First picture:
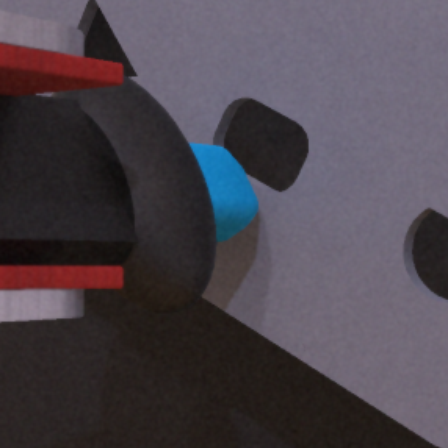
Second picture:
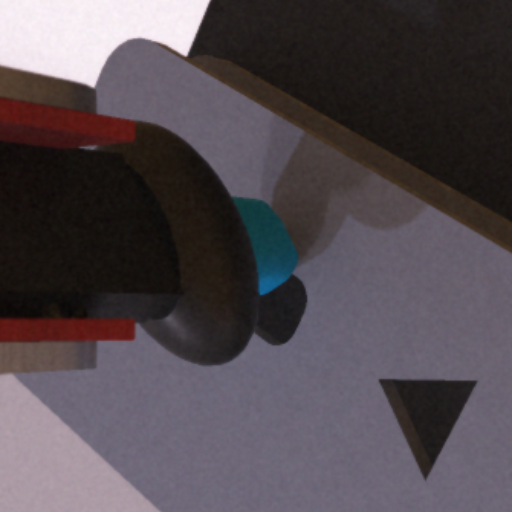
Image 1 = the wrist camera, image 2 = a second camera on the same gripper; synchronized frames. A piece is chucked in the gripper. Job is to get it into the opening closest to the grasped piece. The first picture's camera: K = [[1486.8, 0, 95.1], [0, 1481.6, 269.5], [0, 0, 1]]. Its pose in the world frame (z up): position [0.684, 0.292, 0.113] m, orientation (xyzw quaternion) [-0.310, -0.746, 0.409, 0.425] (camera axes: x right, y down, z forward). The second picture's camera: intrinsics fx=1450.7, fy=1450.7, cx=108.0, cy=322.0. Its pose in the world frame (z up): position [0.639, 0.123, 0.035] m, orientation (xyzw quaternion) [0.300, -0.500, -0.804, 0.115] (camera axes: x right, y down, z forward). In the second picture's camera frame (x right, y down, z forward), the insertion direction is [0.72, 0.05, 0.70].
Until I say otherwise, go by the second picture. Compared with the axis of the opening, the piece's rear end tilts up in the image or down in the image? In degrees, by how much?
2° down
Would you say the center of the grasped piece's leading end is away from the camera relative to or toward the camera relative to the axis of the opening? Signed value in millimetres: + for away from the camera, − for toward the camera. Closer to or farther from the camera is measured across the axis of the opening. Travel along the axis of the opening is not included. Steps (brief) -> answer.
The second picture: leading end at (274, 248), opening at (265, 298)
The first picture: leading end at (234, 194), opening at (259, 144)
Let g be the gap along the axis, d the offset away from the second picture's camera, and s the offset downward in the second picture
s ≈ -5.9 mm
In the second picture it looks -0.5 mm out along the axis: 0.64 g + 0.77 d + 0.02 s = -0.5
In the first picture it looks 2.5 mm out along the axis: 0.46 g - 0.89 d - 0.02 s = 2.5
Solving: g = 1.6 mm, d = -1.8 mm
So: -1.8
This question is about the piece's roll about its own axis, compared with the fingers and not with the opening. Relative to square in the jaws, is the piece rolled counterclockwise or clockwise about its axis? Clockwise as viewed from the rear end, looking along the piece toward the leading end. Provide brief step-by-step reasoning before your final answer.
Across its leading end, its midline runs from (262, 222) to (287, 274)
Square in the fingers, that would run from (274, 217) to (274, 278)
So it's rolled about 29° counterclockwise
So: Counterclockwise
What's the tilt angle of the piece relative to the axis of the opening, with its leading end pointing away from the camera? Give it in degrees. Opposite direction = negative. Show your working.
If it were straight, the piece would be seen about 40° from end-on
It's seen about 33° from end-on
Its rear end leans 40 - 33 = 7° toward the camera, so its leading end points away from the camera
So: 7
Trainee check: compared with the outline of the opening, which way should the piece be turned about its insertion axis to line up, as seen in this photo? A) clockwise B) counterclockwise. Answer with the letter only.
B
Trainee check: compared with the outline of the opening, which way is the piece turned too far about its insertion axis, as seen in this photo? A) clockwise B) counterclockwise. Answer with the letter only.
A
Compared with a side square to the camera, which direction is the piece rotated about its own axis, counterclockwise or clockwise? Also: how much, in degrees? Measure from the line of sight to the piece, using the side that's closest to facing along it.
34° counterclockwise
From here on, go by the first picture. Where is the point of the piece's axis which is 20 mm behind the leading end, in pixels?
(126, 187)
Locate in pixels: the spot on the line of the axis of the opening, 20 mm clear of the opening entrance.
(170, 140)
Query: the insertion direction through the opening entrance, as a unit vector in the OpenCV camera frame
[0.56, -0.05, 0.83]
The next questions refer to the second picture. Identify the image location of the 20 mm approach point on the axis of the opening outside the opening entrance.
(146, 287)
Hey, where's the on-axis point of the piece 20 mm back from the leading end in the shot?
(169, 240)
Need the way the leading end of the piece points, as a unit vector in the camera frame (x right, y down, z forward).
[0.64, 0.00, 0.77]
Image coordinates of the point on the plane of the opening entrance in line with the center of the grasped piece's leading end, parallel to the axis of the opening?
(283, 249)
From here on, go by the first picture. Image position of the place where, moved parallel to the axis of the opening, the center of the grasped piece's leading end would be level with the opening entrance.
(241, 194)
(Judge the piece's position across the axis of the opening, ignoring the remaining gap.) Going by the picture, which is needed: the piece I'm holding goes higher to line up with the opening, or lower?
higher
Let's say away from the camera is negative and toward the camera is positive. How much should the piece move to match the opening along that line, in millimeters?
+2.2 mm
